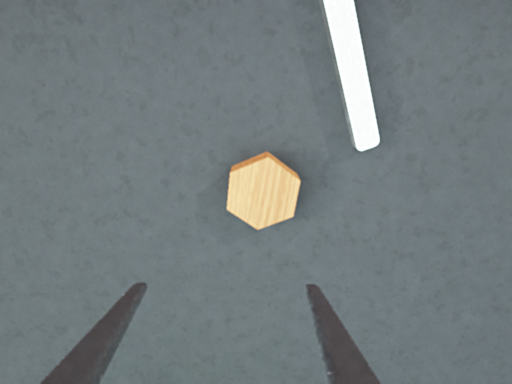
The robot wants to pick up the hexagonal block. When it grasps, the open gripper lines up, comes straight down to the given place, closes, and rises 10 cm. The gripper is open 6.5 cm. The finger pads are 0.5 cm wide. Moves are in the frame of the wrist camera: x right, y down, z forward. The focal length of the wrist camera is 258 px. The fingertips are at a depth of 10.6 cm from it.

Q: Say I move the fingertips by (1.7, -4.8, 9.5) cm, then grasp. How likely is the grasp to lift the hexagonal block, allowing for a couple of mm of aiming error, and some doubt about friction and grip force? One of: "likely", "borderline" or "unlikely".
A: borderline

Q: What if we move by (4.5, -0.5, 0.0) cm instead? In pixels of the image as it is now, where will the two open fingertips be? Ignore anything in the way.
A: (256, 274) and (413, 275)

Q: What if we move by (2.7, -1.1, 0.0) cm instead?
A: (213, 260) and (370, 261)

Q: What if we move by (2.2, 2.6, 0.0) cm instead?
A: (200, 349) and (357, 349)

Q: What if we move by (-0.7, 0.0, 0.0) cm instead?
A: (129, 286) and (287, 287)

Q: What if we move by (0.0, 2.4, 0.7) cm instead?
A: (154, 334) and (302, 335)

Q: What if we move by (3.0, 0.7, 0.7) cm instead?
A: (223, 297) and (371, 298)

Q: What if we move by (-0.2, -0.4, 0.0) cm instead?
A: (142, 276) and (300, 278)
